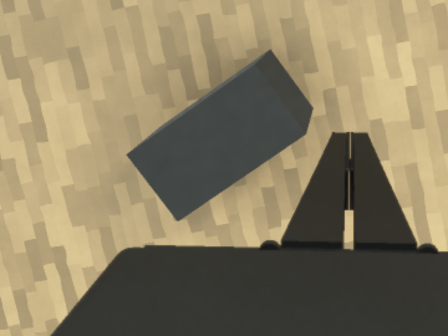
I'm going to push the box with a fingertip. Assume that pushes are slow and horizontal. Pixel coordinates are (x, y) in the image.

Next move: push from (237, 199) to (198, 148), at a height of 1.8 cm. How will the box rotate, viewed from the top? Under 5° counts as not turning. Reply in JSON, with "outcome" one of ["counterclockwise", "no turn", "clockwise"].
{"outcome": "clockwise"}
